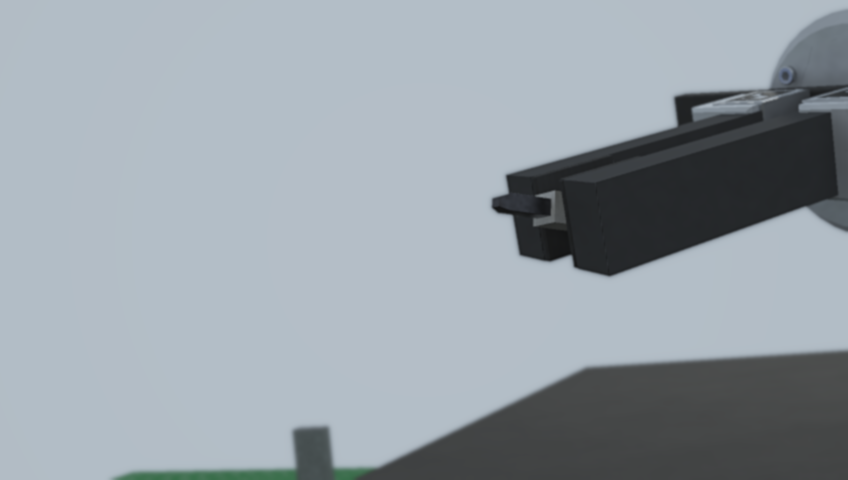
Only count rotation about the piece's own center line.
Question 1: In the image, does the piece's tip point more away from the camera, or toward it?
toward

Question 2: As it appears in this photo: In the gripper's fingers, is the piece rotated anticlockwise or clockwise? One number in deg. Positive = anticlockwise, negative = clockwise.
12

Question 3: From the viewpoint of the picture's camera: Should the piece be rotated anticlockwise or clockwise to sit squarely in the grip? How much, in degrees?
12° clockwise
